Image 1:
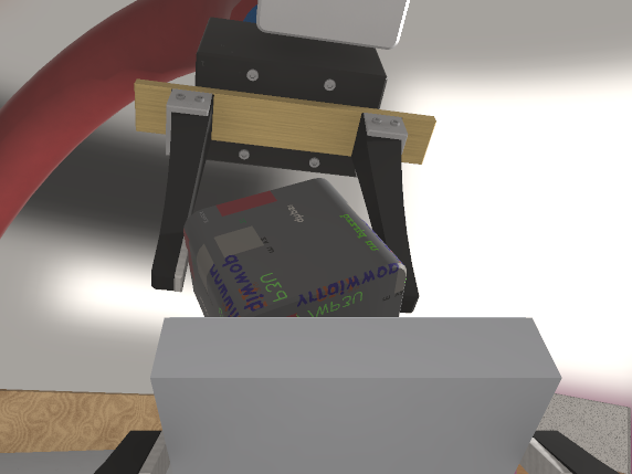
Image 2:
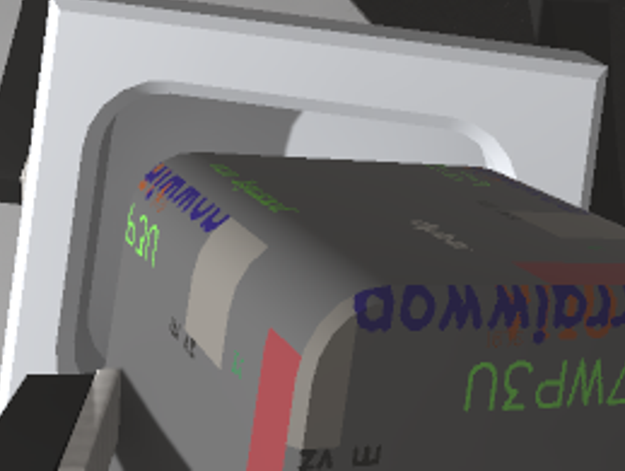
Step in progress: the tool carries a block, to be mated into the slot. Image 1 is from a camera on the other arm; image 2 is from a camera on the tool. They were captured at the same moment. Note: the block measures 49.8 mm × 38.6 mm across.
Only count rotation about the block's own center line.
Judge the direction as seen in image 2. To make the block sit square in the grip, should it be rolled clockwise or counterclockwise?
counterclockwise
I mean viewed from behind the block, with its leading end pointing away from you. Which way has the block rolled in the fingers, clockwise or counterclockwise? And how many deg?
clockwise, 9.3°
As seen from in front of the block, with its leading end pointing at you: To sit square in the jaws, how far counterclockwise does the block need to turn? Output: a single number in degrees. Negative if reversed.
-9.3
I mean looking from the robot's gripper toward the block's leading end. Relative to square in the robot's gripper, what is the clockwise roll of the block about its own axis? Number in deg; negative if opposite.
+9.3
